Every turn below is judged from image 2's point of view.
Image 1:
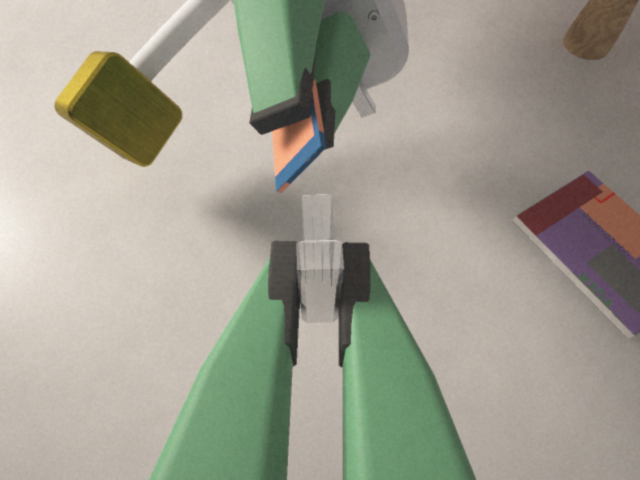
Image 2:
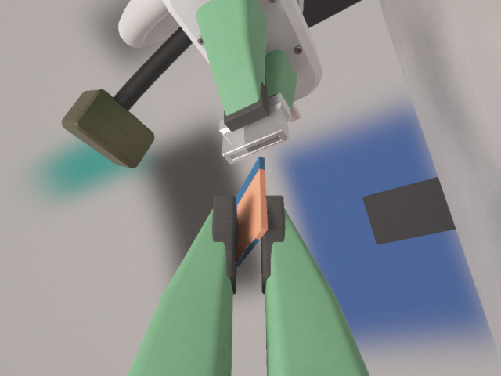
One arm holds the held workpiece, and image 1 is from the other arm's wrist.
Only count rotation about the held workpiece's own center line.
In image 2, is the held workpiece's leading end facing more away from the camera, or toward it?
Away

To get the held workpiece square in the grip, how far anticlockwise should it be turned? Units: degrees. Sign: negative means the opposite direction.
22.8
